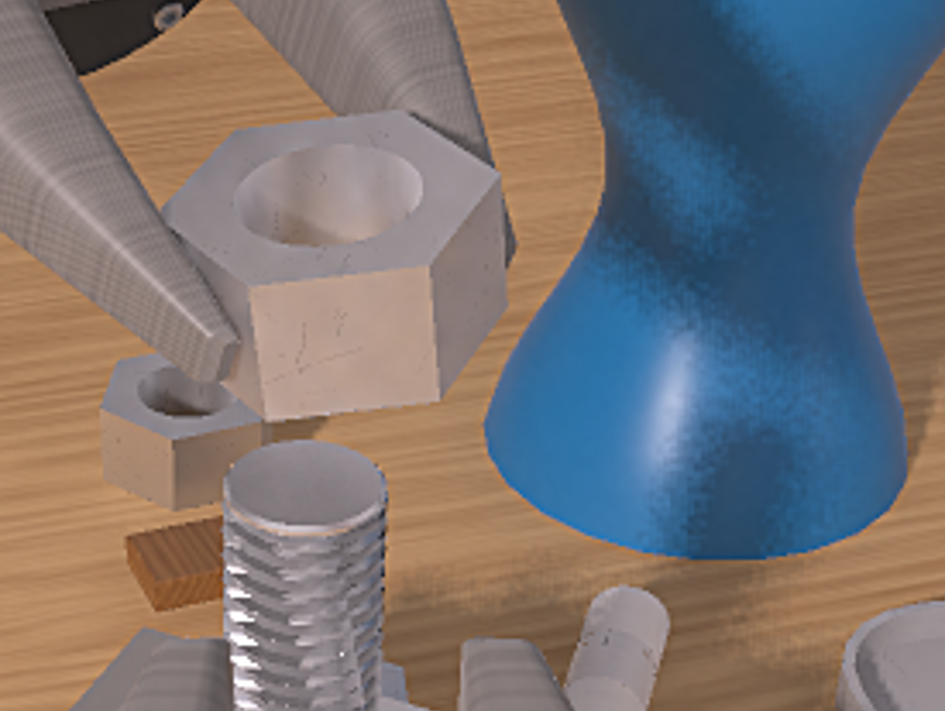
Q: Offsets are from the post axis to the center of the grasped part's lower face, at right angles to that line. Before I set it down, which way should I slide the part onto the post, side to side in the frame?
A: Left
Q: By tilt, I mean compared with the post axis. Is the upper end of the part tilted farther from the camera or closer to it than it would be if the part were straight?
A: closer
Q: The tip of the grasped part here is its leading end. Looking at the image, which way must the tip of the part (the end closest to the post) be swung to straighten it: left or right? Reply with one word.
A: left
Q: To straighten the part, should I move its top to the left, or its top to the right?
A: Top to the right
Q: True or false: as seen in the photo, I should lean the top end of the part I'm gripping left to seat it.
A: False
